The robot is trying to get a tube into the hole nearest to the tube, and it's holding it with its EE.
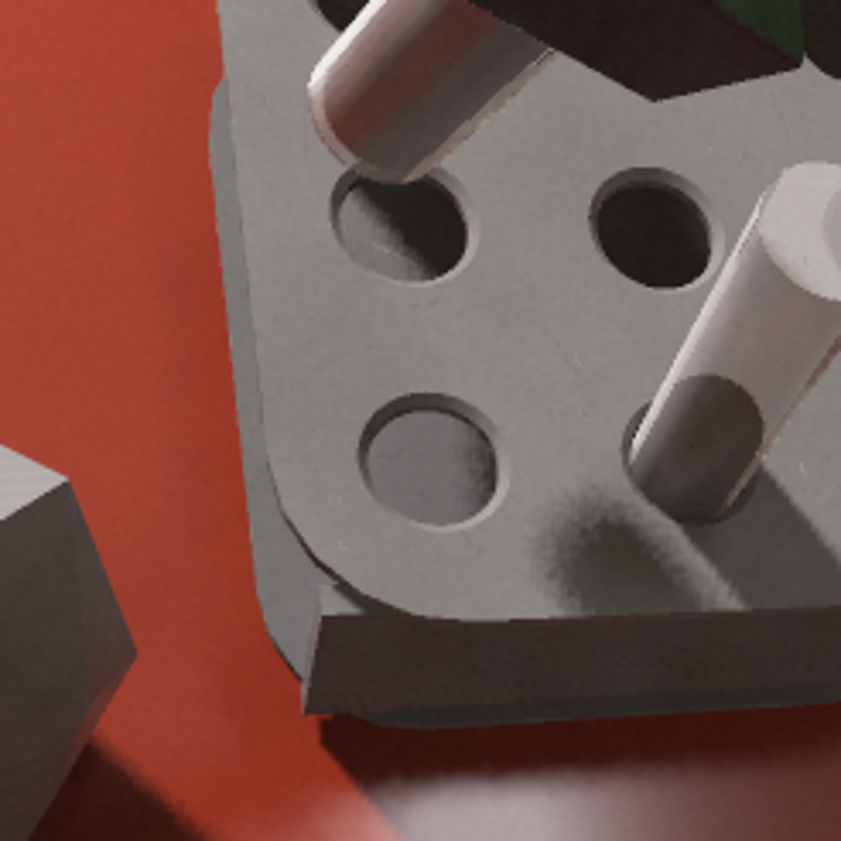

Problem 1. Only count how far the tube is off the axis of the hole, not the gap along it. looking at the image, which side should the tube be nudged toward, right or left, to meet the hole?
right

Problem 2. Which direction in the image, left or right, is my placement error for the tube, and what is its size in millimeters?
Left, 4.1 mm

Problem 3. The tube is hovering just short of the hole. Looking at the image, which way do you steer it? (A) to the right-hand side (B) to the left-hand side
A

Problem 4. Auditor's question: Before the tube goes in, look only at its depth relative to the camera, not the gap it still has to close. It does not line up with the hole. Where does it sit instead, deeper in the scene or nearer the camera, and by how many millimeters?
Nearer the camera, 5.8 mm

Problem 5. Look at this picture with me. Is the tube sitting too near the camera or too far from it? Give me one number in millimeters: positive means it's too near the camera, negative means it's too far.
+5.8 mm

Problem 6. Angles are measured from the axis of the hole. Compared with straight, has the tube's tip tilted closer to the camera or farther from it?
Farther from the camera.

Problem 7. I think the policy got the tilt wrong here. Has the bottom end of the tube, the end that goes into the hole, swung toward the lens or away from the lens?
away

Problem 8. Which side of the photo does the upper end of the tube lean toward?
The right.
